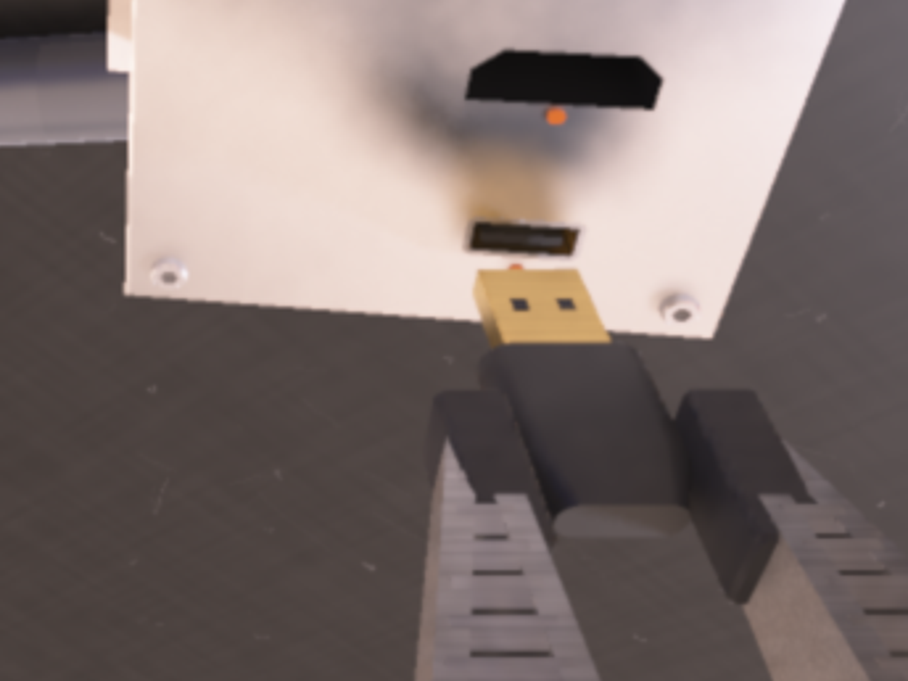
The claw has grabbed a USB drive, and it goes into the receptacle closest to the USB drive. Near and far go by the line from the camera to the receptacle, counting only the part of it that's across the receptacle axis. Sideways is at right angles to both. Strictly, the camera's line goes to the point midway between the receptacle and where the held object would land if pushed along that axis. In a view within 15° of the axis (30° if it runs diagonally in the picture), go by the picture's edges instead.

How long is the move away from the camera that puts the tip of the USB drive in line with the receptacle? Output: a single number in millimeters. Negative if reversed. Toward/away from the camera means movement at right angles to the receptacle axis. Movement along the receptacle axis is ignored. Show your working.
Tip at x=524, y=280, receptacle at x=523, y=238
Gap along the axis ≈ 3.4 mm
Pushed straight in, it lands at x=518, y=259
Its miss has a component of 19.0 px further from the camera
Scale that way ≈ 5.87 px/mm
Offset = 19.0 / 5.87 = 3.2 mm
=> -3.2
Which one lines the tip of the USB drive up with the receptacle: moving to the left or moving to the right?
right
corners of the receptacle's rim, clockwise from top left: x=474, y=221, x=581, y=228, x=572, y=256, x=467, y=249
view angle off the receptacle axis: 47°
